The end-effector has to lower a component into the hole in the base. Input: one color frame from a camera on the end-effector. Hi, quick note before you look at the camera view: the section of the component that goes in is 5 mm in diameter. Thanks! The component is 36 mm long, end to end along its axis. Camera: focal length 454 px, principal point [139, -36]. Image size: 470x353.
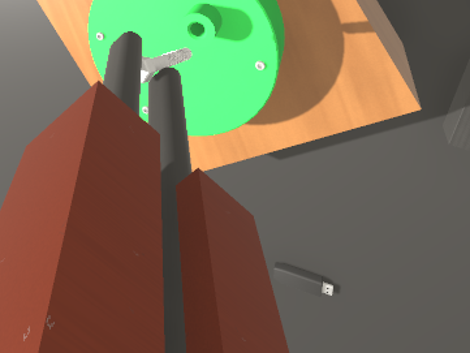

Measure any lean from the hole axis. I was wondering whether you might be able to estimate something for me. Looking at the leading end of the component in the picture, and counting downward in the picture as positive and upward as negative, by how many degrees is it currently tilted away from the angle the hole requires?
+15°

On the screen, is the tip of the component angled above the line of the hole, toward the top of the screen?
No

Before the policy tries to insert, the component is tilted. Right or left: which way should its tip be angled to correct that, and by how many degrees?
Left, 10 degrees

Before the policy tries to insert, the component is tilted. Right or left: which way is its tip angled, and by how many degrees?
Right, 10 degrees

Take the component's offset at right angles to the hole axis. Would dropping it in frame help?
No
